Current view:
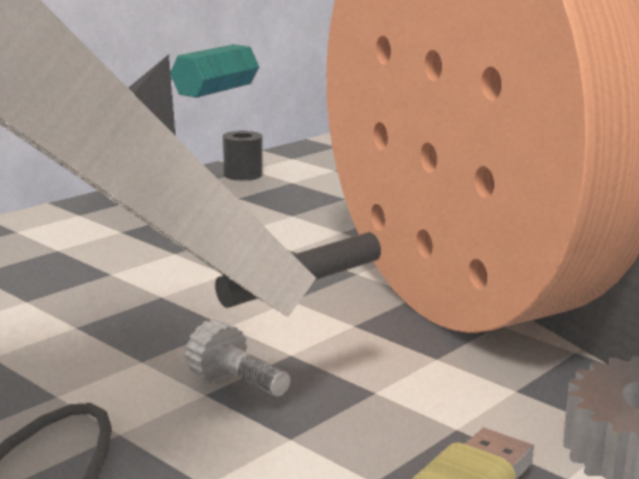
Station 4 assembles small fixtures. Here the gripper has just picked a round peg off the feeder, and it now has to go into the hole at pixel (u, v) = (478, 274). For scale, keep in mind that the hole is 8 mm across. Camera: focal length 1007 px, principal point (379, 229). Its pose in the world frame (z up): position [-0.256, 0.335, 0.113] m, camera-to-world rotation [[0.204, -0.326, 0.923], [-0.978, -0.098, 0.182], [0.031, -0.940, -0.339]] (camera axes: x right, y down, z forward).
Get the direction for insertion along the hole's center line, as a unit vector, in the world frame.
[0.68, -0.73, 0.00]
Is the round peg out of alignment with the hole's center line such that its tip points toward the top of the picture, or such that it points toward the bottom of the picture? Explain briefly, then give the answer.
Tip at (371, 246)
30 mm back along its center line: (262, 280)
If it were straight, that would be at (253, 268)
The difference has a component of 13.5 px toward the bottom of the picture
At about 4.64 px/mm, that's 13.5 / 4.64 = 2.9 mm
Its back end leans asin(2.9 / 30) = 6° that way, so its tip points toward the top of the picture
=> Up
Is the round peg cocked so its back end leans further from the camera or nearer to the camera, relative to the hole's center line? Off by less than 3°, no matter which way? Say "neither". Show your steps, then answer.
If it were straight, the round peg would be seen about 61° from end-on
It's seen about 55° from end-on
Its back end leans 61 - 55 = 6° nearer to the camera, so its tip points further from the camera
=> Nearer
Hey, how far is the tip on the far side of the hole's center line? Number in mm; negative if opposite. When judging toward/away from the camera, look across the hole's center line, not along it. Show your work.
Tip at (371, 246), hole at (478, 274)
Gap along the axis ≈ 32.6 mm
Pushed straight in, it lands at (484, 225)
Its miss has a component of 16.0 px nearer to the camera
Scale that way ≈ 2.32 px/mm
Offset = 16.0 / 2.32 = 6.9 mm
=> -6.9
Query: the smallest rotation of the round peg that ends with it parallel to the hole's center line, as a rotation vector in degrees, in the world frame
[2, 2, -7]
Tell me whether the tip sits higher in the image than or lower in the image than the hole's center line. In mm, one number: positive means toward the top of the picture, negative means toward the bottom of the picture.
11.6
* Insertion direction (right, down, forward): [0.85, -0.15, 0.50]
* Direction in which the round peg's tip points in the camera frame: [0.78, -0.23, 0.58]
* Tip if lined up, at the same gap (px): (367, 297)
